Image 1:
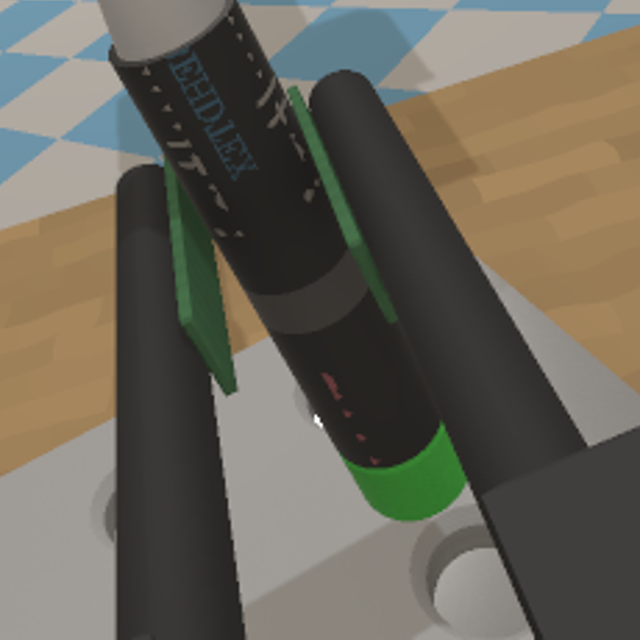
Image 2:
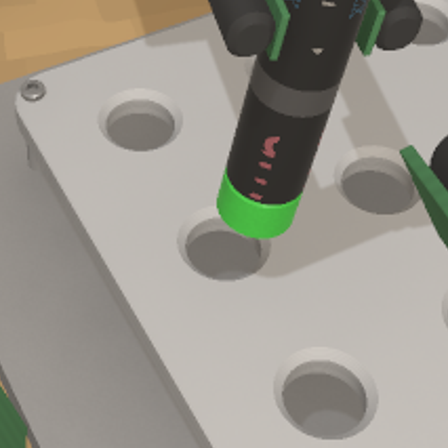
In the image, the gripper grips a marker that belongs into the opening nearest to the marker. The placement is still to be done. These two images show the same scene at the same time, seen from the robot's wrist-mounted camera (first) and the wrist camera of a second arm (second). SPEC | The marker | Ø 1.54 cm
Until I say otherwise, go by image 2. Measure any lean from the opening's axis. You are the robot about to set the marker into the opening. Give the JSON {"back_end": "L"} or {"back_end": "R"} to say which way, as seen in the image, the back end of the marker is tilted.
{"back_end": "R"}
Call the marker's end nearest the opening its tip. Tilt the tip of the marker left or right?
Right
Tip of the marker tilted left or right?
Left
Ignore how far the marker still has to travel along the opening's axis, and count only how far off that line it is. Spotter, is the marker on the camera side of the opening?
Yes
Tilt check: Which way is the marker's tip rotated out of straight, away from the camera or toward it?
The tip is rotated 4° toward the camera.
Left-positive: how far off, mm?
-5 mm
